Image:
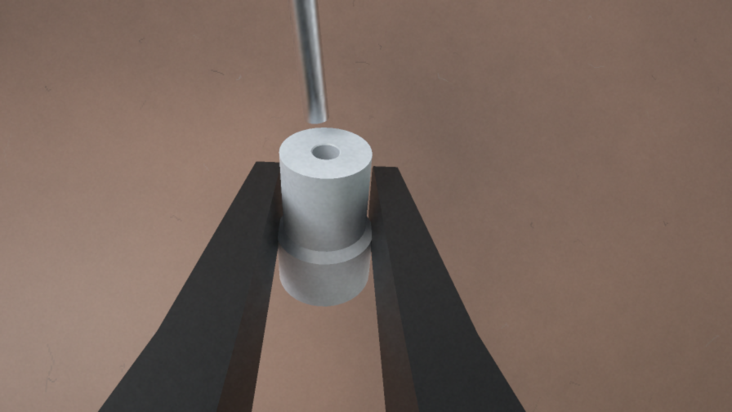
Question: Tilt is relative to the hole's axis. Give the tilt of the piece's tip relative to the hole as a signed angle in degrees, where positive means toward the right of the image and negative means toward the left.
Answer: +6°

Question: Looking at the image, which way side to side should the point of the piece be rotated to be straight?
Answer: Left

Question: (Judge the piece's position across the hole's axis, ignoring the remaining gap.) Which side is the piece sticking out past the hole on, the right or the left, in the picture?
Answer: left

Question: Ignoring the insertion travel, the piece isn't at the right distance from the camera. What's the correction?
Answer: Bring it closer to the camera.

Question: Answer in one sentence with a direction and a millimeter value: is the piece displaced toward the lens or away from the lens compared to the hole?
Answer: It is displaced 5.6 mm away from the lens.

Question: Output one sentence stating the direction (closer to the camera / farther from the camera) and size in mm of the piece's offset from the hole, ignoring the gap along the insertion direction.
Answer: The piece is 5.6 mm farther from the camera.
